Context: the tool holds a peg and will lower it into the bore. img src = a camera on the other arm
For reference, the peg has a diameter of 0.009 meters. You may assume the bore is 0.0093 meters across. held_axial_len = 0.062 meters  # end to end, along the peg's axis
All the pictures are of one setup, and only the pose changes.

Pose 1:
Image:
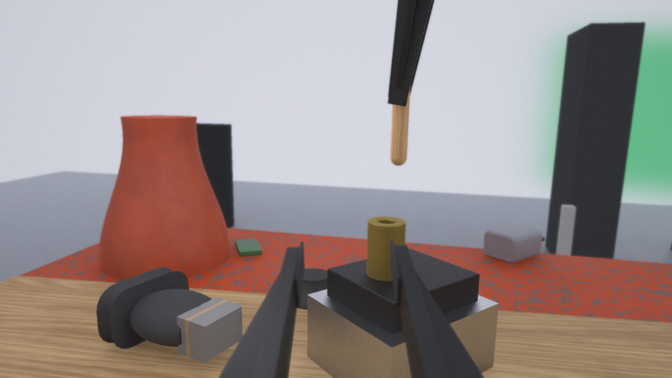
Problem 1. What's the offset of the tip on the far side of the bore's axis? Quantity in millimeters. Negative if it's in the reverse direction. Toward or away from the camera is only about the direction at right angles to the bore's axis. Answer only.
10.4

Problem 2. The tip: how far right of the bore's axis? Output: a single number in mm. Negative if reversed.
5.0

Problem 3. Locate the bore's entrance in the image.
(386,221)

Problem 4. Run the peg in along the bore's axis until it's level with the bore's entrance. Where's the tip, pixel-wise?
(396,216)

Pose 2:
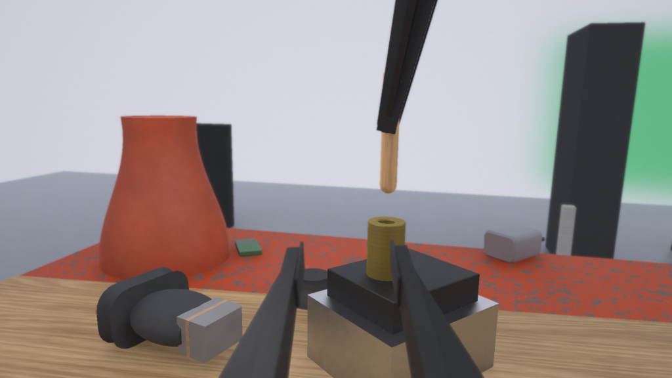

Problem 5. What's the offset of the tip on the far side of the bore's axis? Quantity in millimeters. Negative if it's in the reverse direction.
0.0

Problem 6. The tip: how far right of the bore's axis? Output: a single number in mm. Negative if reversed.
0.0

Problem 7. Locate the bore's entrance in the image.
(386,221)

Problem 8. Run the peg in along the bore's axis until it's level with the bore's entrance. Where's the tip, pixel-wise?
(386,221)

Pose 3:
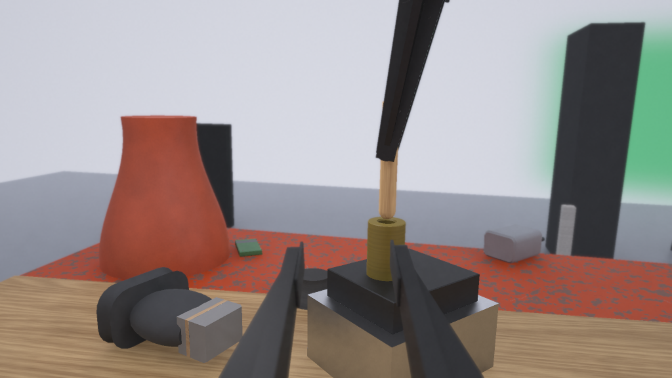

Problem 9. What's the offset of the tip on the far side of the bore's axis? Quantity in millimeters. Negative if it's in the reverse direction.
0.0

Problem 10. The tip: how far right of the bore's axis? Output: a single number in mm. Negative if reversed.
0.0

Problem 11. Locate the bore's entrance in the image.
(386,221)

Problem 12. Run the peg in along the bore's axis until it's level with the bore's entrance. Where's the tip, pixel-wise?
(386,221)

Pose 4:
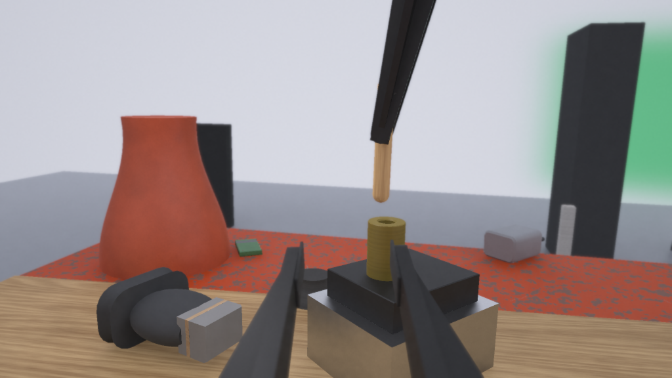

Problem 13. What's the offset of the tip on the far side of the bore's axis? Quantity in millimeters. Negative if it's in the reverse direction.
0.9

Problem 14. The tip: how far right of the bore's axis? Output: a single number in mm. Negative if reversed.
-3.7

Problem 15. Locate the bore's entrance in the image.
(386,221)

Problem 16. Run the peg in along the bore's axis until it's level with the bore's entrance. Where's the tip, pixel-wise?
(379,220)

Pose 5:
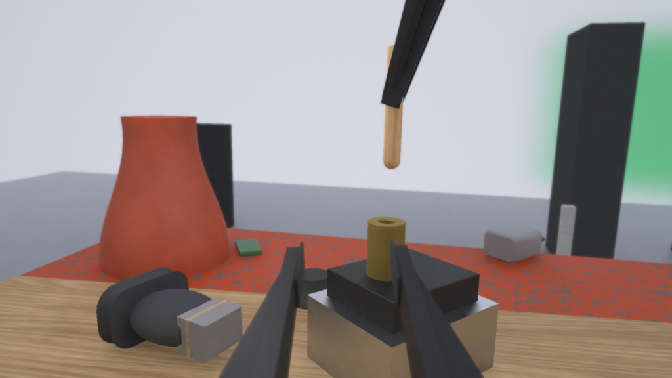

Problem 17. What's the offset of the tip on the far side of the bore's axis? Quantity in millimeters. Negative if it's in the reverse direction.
-3.9

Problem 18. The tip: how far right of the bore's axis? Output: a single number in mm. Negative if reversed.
1.3

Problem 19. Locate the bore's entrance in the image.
(386,221)

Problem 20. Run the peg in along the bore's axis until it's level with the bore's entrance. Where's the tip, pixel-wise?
(389,223)

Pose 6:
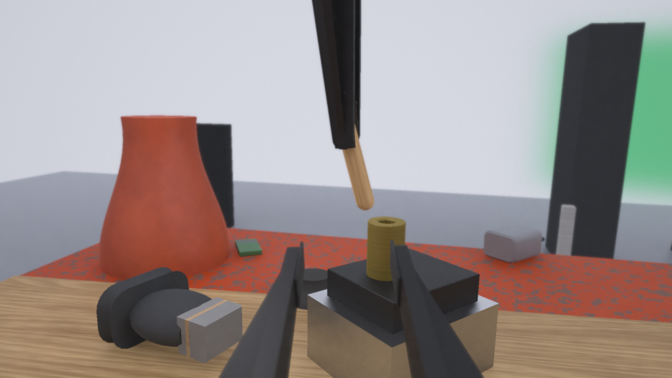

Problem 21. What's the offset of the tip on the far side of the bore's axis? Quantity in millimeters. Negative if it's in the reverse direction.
-20.2

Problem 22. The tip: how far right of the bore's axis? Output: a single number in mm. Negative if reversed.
-10.2

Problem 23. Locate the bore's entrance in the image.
(386,221)

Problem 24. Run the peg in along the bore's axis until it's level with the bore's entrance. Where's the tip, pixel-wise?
(366,230)

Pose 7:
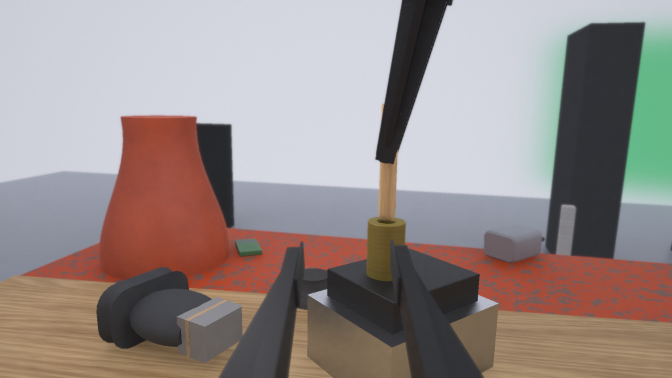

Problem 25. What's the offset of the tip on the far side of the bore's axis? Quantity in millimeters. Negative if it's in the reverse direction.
0.0

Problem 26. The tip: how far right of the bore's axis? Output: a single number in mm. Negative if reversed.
-0.1

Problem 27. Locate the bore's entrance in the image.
(386,221)

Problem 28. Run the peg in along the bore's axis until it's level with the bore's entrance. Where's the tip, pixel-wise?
(386,221)

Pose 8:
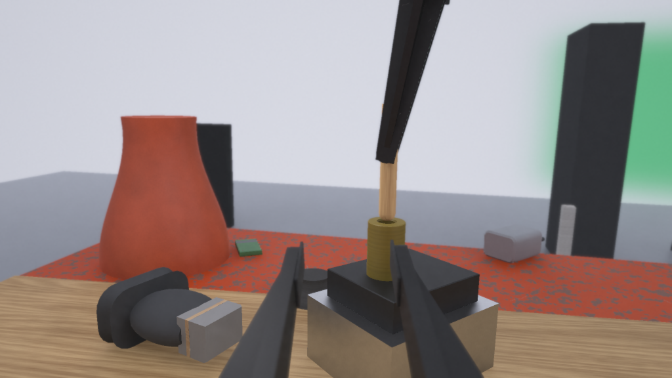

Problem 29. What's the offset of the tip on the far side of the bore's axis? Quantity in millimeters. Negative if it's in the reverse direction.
0.0

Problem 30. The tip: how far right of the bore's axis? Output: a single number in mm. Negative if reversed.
0.1

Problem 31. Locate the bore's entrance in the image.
(386,221)

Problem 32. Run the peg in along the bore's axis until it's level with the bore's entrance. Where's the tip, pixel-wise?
(386,221)
